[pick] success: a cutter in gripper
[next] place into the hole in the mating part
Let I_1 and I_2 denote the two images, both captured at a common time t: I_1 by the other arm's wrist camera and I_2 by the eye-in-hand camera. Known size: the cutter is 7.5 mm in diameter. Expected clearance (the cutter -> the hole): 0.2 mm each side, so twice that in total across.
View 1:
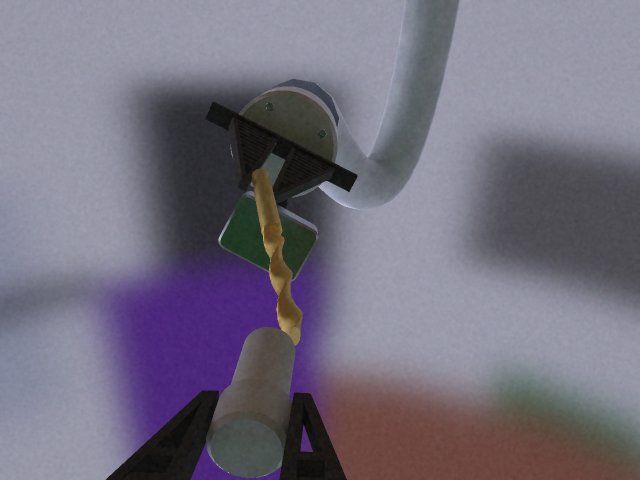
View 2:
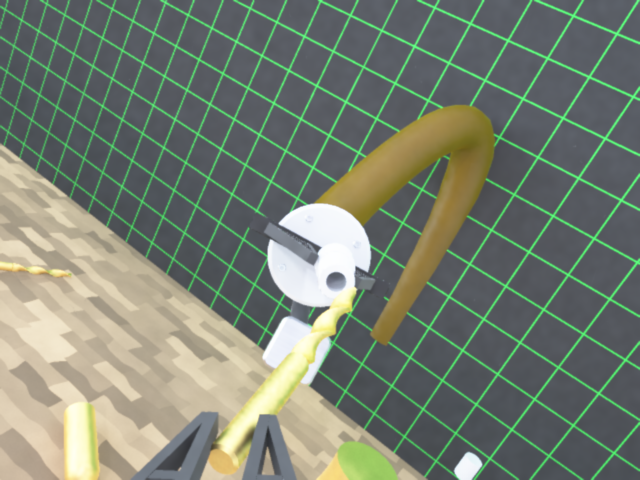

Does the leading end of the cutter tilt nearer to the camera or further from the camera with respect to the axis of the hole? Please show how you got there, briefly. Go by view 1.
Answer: Leading end at (294, 336)
50 mm back along its center line: (272, 234)
If it were straight, that would be at (305, 266)
The difference has a component of 28.8 px nearer to the camera
At about 2.57 px/mm, that's 28.8 / 2.57 = 11.2 mm
Its back end leans asin(11.2 / 50) = 13° that way, so its leading end points further from the camera
So: further
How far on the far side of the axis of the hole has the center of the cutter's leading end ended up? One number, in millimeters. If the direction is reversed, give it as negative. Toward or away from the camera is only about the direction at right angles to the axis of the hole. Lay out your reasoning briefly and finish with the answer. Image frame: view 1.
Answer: View 1: leading end at (294, 336), hole at (269, 349)
View 2: leading end at (350, 295), hole at (336, 281)
Let g be the gap along the axis, d the offset away from view 1's camera, and s the offset to the right in view 1
s ≈ 6.1 mm
In view 1 it looks 4.8 mm out along the axis: 0.54 g - 0.84 d + 0.03 s = 4.8
In view 2 it looks 5.3 mm out along the axis: 0.24 g - 0.89 d + 0.38 s = 5.3
Solving: g = 5.8 mm, d = -1.8 mm
So: -1.8
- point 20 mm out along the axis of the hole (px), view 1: (277, 313)
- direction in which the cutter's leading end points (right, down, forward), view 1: [0.19, 0.58, -0.79]
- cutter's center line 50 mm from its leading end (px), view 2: (299, 360)
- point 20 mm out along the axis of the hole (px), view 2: (337, 295)
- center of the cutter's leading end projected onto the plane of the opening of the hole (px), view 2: (349, 291)
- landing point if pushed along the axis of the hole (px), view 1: (292, 347)
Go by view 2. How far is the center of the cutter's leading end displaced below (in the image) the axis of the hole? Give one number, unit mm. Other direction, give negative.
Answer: 3.8
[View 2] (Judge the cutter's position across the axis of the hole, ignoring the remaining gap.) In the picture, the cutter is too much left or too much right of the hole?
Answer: Too much right
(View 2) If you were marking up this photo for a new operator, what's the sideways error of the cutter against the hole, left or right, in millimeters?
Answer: Right, 5.1 mm
